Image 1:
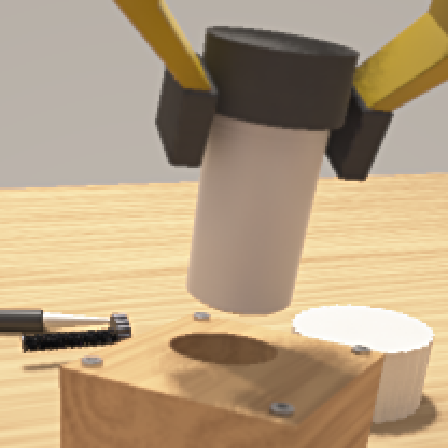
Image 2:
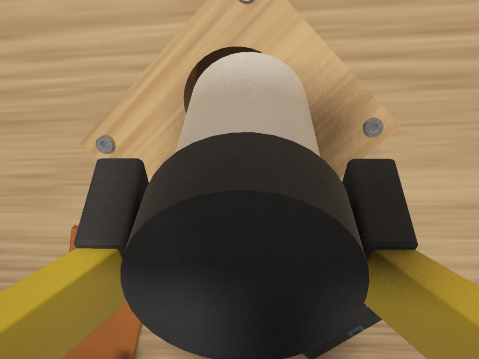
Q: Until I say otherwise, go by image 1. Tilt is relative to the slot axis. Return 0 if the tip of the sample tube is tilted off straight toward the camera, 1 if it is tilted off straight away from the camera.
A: 1
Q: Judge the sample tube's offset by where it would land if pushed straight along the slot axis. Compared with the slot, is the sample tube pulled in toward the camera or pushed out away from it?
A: Pushed out
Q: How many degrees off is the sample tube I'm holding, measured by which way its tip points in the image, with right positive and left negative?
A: -4°
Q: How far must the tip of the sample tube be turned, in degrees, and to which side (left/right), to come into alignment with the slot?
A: 4 degrees, right
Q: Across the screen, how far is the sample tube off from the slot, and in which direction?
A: 2.5 mm to the right
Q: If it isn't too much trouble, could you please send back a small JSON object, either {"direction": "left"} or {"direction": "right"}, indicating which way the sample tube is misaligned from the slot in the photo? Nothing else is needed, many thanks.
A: {"direction": "right"}
